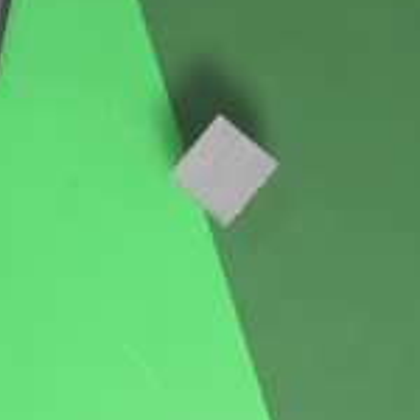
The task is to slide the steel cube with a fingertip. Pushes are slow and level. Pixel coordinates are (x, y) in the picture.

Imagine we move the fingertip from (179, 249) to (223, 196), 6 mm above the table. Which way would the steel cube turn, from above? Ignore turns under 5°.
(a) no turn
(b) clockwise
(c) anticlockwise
c

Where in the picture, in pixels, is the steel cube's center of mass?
(222, 174)

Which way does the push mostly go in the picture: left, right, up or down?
up
